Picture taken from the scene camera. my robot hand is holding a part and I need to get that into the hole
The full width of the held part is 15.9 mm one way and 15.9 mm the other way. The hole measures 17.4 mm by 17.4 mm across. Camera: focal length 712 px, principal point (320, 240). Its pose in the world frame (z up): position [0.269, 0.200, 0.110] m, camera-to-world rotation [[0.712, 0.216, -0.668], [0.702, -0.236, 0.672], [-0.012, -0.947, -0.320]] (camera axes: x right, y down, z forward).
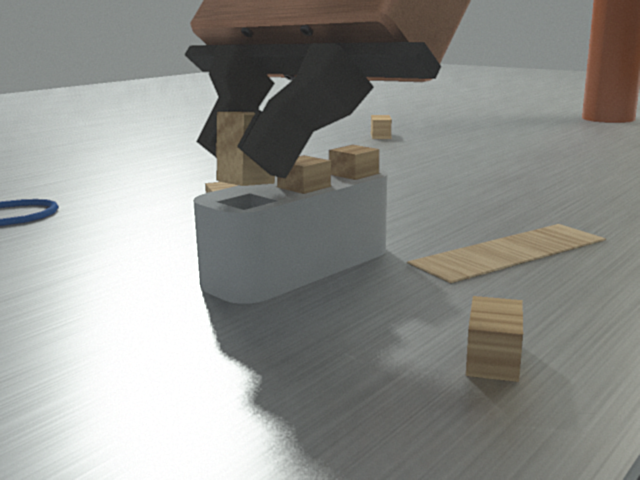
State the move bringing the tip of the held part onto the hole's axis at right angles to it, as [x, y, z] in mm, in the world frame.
[0.0, 0.3, 0.0]

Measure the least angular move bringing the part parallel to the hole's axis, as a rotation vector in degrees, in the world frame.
[7, 2, 0]

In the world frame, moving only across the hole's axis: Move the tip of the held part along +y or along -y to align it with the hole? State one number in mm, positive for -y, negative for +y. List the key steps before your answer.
Move right ≈ 0.3 mm, along [0.63, 0.78, 0.00]
Move farther from the camera ≈ 0.2 mm, along [-0.78, 0.63, 0.00]
y: 0.3 × 0.78 + 0.2 × 0.63 = 0.4 mm
Final answer: -0.4

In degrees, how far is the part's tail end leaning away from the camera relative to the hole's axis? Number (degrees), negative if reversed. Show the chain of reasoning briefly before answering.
Lower end at (245, 182)
20 mm back along its center line: (246, 129)
If it were straight, that would be at (242, 130)
The difference has a component of 1.0 px farther from the camera
At about 0.46 px/mm, that's 1.0 / 0.46 = 2.2 mm
Its tail end leans asin(2.2 / 20) = 6° that way, so its lower end points closer to the camera
Final answer: 6

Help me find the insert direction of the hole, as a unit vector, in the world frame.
[0.00, 0.00, -1.00]

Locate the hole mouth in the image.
(246, 201)

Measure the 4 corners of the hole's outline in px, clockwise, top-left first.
(215, 201), (249, 193), (278, 200), (243, 210)

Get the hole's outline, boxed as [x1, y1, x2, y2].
[215, 193, 278, 210]

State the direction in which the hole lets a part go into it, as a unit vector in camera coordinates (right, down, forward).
[0.01, 0.95, 0.32]

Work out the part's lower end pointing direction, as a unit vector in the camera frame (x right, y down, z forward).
[-0.05, 0.98, 0.21]

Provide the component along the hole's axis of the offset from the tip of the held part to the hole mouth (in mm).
7.6 mm

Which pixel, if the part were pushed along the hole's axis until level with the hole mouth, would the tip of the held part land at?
(246, 201)
